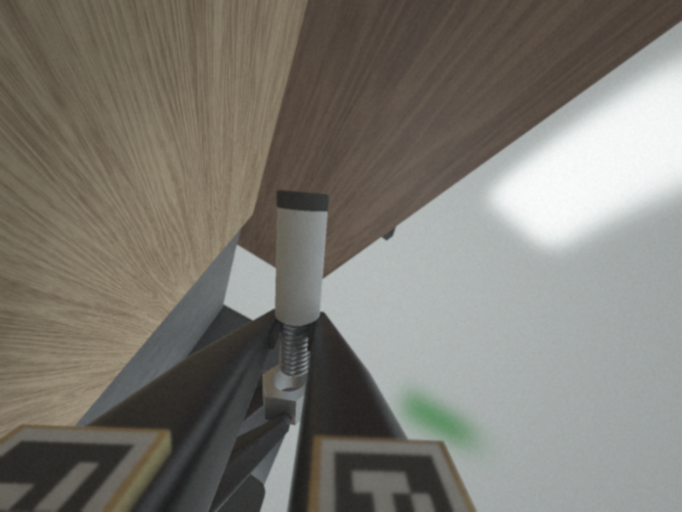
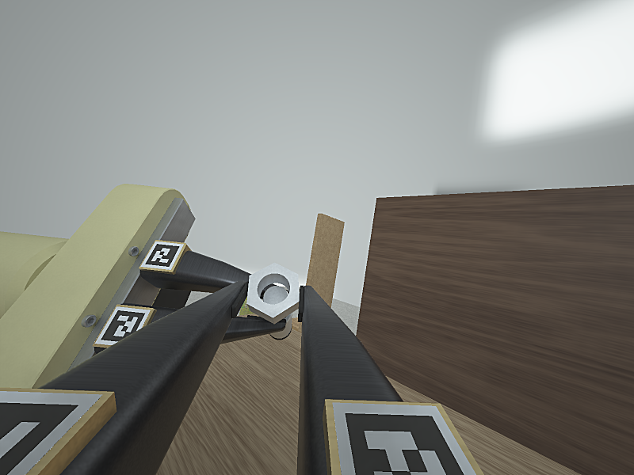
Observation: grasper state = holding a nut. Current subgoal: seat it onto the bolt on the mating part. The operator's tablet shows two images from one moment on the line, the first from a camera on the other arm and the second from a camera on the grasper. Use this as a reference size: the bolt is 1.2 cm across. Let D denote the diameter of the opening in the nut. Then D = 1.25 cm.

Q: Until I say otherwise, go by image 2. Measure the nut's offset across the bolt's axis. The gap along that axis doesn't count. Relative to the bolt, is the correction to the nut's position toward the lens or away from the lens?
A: Away from the lens
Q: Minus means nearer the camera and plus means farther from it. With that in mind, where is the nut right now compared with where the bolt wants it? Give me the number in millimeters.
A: -2 mm
